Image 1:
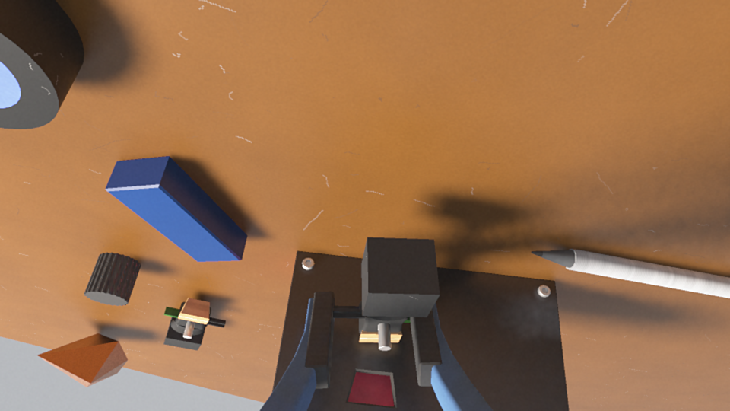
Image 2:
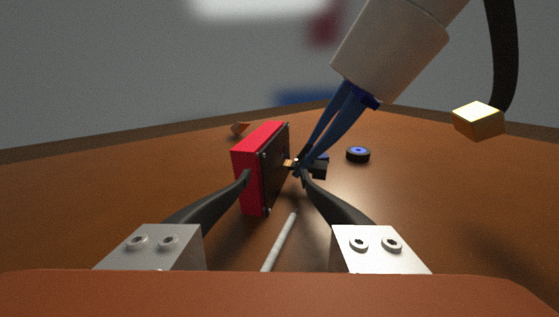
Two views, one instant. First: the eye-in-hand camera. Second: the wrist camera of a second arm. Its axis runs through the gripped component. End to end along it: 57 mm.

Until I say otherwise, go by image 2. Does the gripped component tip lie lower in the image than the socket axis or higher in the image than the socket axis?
Lower
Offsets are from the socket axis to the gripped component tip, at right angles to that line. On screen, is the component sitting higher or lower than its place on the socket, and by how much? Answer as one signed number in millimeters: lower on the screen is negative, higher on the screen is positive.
-18.1 mm
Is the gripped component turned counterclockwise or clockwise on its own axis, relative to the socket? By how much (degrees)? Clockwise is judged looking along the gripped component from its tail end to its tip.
Counterclockwise, 6°
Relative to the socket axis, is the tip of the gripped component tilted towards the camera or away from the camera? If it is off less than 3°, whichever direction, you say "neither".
neither
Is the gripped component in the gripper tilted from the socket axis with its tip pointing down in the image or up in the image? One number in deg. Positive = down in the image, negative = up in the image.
-3
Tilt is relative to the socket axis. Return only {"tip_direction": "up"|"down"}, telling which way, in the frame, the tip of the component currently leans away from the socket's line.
{"tip_direction": "up"}
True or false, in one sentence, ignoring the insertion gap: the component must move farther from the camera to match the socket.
False, it must not move farther from the camera.
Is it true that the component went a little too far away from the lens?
Yes
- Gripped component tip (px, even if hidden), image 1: (378, 331)
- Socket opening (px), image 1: (372, 388)
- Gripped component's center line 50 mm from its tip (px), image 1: (398, 275)
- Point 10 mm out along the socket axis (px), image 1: (375, 382)
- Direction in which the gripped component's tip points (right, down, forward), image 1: [-0.10, 0.53, 0.84]
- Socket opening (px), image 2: (283, 151)
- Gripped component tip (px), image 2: (284, 164)
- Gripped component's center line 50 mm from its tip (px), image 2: (321, 170)
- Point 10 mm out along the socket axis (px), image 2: (290, 151)
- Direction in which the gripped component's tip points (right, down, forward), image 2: [-0.95, -0.13, 0.27]
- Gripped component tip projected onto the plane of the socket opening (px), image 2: (283, 164)
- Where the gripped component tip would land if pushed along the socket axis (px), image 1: (377, 331)
